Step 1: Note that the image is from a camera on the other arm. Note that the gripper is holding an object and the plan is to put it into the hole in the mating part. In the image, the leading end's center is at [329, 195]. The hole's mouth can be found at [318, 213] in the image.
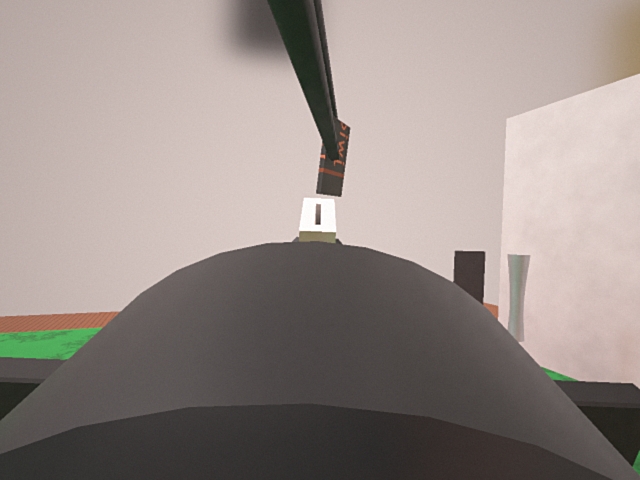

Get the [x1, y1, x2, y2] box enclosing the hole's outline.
[314, 203, 321, 224]

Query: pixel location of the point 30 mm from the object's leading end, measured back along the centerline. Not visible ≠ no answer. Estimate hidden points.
[338, 125]

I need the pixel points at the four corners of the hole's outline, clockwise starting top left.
[316, 203], [321, 203], [321, 224], [314, 224]

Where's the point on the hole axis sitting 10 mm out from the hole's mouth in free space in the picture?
[319, 191]

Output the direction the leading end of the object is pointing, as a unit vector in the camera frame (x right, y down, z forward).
[-0.12, 0.98, 0.13]

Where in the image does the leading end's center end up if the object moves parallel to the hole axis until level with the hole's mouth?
[328, 212]

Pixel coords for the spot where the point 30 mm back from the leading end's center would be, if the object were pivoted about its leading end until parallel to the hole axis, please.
[333, 124]

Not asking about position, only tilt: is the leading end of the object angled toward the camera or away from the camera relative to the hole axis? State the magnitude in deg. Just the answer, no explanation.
toward, 20.1°

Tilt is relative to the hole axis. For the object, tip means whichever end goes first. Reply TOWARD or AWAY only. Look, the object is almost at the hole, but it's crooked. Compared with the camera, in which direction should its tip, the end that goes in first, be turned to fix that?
AWAY

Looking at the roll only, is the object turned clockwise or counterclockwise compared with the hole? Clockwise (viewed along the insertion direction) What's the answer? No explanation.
clockwise

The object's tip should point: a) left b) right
b

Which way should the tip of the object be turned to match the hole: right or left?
Right

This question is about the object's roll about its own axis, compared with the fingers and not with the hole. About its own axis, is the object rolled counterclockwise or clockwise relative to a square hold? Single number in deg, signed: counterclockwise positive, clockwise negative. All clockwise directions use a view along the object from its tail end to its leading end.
-26.2

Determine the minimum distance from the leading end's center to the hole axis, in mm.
4.7 mm
